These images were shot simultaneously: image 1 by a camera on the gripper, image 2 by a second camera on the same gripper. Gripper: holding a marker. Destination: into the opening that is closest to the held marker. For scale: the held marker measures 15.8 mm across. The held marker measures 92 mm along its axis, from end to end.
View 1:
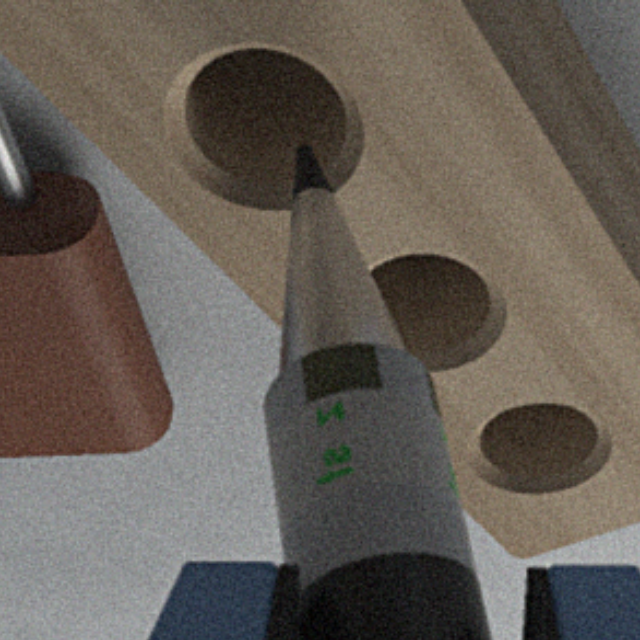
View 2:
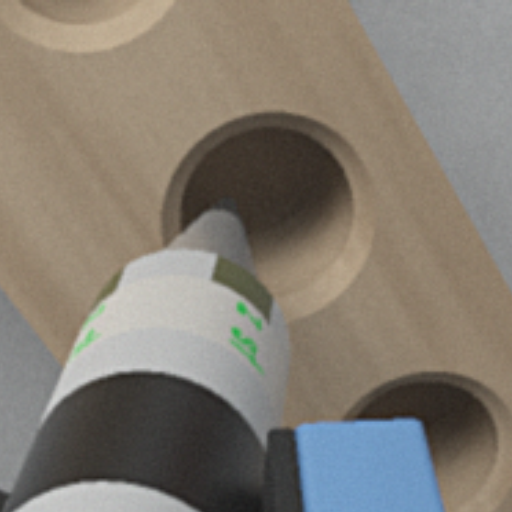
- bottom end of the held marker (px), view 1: (304, 150)
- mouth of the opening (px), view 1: (265, 132)
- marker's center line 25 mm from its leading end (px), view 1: (335, 324)
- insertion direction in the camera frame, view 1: [-0.01, -0.85, 0.52]
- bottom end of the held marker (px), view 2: (227, 205)
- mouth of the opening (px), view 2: (268, 222)
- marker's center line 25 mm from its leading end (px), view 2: (200, 303)
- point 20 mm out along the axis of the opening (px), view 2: (292, 301)
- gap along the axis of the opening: 0.3 mm
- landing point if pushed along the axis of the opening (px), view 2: (227, 204)
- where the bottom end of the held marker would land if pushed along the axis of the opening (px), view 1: (304, 148)
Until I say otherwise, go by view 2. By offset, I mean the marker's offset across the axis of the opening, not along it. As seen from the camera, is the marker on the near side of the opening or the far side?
near
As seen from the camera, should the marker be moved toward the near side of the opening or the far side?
far
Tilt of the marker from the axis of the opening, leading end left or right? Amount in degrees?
9.2 degrees right
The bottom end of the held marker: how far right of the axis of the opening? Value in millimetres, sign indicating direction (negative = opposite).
-3.3
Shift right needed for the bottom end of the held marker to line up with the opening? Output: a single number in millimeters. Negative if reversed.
3.3
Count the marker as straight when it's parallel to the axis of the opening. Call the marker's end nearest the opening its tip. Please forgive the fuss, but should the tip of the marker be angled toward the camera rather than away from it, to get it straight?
Yes
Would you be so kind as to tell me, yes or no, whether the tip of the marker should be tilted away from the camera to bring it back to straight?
No
